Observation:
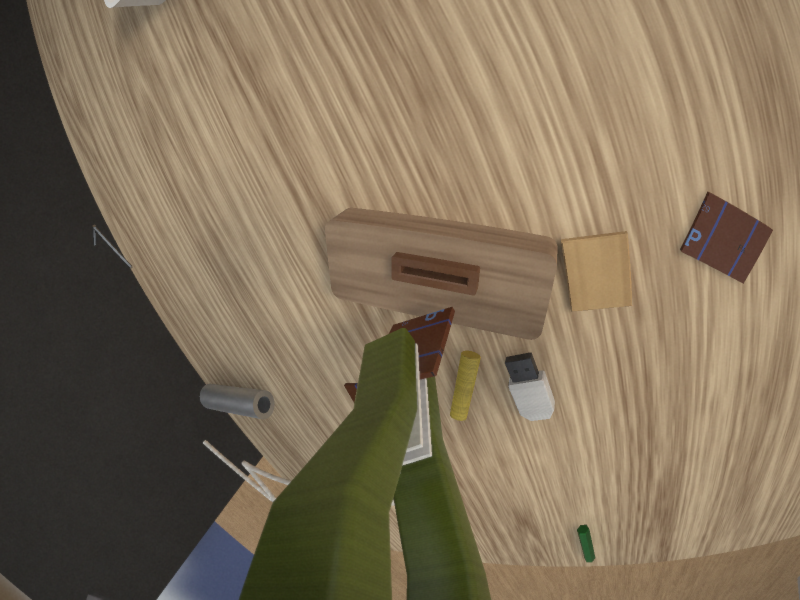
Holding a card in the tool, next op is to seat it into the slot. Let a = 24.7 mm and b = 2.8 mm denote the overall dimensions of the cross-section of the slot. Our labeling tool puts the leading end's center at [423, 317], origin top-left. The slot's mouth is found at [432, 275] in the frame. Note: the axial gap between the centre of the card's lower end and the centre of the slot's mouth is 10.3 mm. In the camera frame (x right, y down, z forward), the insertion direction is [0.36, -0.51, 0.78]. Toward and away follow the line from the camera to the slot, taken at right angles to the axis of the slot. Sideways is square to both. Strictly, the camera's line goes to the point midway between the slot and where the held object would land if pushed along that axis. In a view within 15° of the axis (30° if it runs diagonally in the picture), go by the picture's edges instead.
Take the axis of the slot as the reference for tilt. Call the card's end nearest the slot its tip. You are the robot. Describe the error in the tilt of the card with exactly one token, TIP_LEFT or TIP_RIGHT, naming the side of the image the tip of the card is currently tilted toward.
TIP_LEFT

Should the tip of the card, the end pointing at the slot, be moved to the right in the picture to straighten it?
Yes

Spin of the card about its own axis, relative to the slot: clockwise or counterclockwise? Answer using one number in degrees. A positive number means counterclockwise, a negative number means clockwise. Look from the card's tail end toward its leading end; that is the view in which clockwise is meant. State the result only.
29

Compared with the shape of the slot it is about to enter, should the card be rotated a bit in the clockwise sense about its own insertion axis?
Yes

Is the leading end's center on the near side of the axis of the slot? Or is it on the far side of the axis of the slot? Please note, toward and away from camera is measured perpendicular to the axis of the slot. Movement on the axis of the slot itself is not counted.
far side
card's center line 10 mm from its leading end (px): [416, 335]
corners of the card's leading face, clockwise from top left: [393, 324], [452, 306], [455, 310], [396, 328]
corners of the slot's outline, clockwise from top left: [400, 266], [467, 278], [466, 285], [400, 273]
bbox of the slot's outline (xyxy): [400, 266, 467, 285]
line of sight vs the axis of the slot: 33°
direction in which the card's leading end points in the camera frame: [0.27, -0.54, 0.80]
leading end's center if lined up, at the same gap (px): [423, 290]
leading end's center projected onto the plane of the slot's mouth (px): [431, 302]
